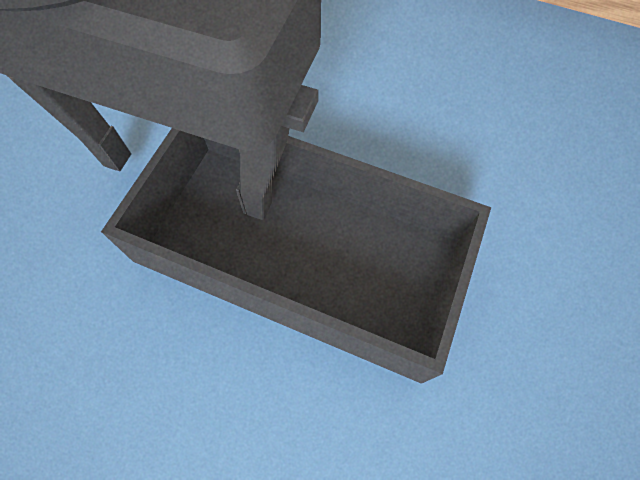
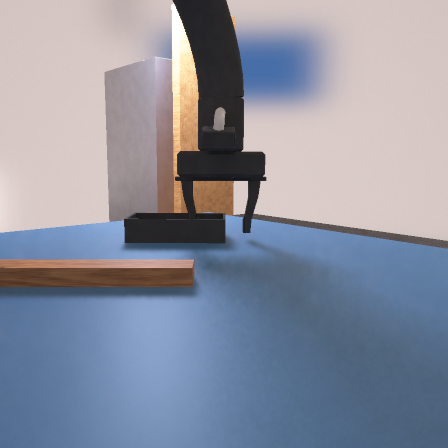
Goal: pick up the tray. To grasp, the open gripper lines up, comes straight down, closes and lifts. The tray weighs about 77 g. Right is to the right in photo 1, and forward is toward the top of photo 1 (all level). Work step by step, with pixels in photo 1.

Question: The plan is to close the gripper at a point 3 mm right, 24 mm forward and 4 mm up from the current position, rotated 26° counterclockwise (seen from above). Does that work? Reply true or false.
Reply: Open fingertips: (128, 143) and (261, 133)
Their height above the table: 14 mm
Way in: clear.
The fingers overlap it by 20 mm from their tips.
They meet a corner or a slope.
That's too steep for friction to hold.
Answer: false
